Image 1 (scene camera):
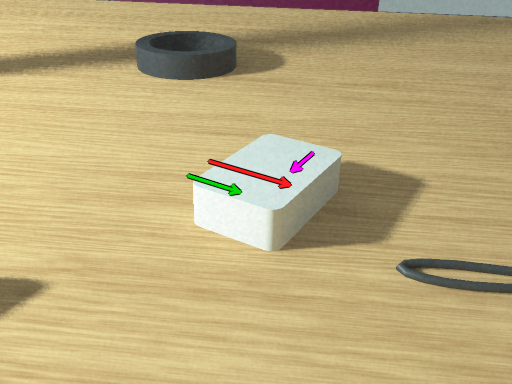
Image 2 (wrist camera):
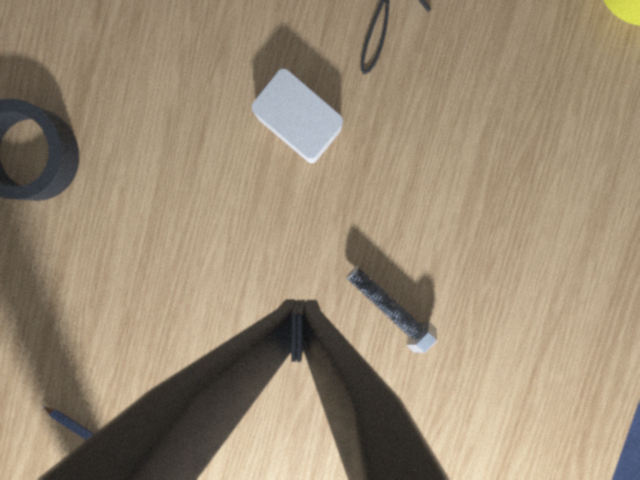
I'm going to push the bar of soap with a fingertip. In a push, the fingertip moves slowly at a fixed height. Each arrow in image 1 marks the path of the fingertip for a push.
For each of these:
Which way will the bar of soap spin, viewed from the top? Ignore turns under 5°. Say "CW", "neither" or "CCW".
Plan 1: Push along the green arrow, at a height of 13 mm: CCW
